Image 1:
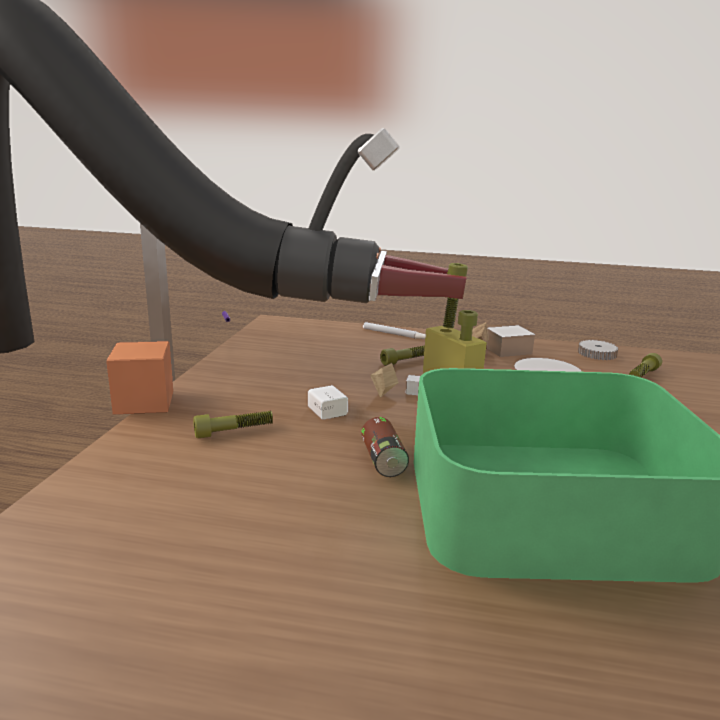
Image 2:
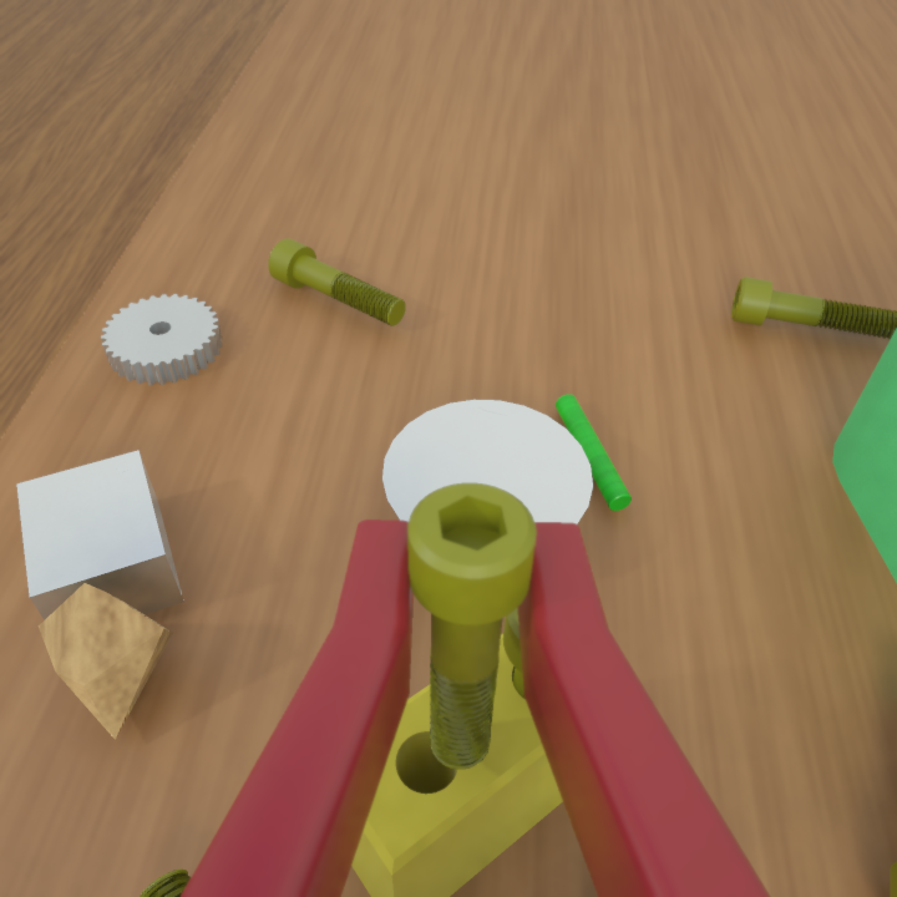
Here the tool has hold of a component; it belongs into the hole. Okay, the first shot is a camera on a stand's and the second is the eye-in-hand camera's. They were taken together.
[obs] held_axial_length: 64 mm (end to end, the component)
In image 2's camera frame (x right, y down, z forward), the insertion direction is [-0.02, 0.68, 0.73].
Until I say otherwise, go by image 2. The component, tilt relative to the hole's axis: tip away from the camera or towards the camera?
Towards
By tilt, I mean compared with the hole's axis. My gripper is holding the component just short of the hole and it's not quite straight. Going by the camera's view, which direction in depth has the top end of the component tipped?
Away from the camera
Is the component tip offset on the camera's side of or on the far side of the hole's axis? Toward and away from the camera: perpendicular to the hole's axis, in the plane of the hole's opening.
Far side
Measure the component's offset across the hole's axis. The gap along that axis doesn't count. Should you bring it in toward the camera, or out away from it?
In toward the camera
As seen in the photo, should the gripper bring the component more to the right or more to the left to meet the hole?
It should bring it more to the left.
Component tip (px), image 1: x=448, y=326
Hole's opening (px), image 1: x=446, y=330
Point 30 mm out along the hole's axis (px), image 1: x=448, y=302
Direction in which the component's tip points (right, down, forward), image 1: [-0.11, 0.93, 0.35]
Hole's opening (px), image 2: x=427, y=761
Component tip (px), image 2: x=459, y=742
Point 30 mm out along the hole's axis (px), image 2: x=427, y=692
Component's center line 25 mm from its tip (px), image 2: x=463, y=671
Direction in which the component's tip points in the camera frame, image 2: [-0.02, 0.74, 0.67]
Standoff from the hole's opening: 6 mm
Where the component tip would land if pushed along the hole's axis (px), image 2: x=458, y=754
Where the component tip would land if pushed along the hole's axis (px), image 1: x=447, y=332
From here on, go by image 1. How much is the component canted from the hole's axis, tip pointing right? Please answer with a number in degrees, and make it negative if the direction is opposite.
-5
